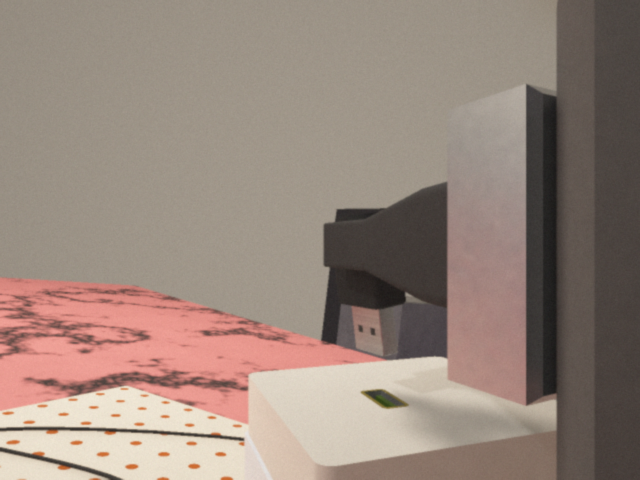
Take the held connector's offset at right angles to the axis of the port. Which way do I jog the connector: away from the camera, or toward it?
toward
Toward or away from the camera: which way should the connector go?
Toward the camera
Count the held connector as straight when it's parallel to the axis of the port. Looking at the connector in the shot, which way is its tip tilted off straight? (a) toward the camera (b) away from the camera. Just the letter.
b
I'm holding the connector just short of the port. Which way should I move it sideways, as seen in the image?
Right.
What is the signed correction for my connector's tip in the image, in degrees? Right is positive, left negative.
-6°
